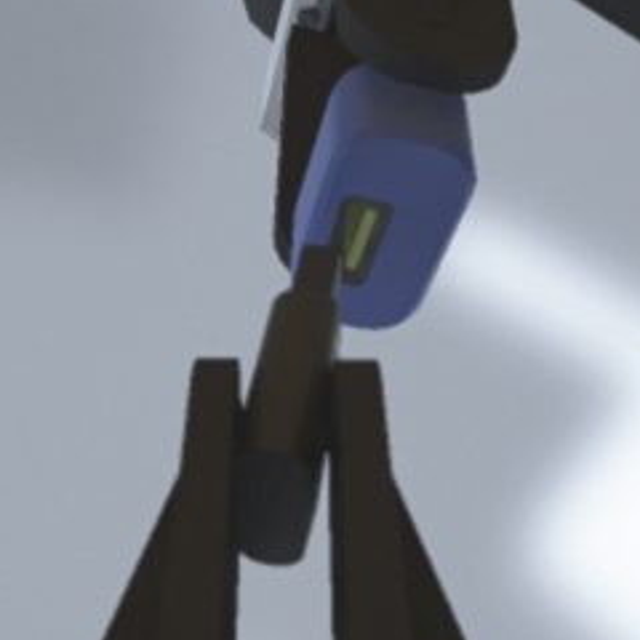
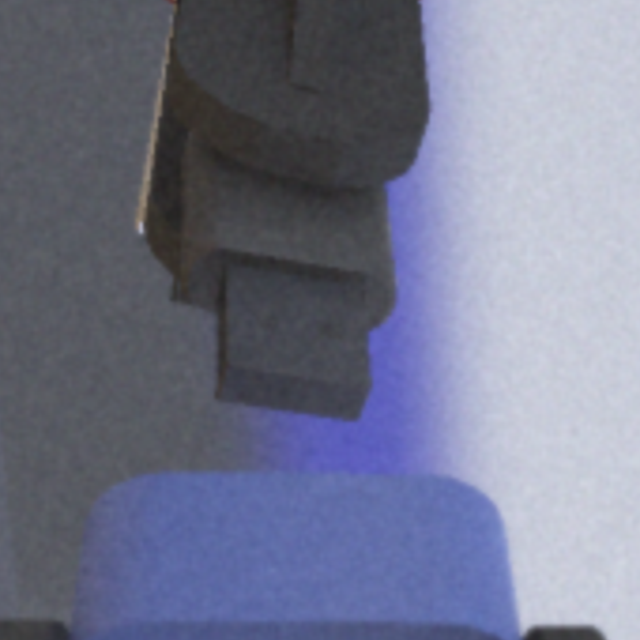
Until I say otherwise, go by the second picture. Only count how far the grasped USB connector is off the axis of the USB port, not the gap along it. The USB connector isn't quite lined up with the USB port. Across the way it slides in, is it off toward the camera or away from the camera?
toward
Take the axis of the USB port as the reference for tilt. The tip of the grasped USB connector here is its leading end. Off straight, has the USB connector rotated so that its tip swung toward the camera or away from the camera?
Away from the camera
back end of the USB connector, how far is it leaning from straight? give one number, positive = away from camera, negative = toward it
-7.1°
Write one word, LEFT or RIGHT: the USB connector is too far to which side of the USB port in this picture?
LEFT
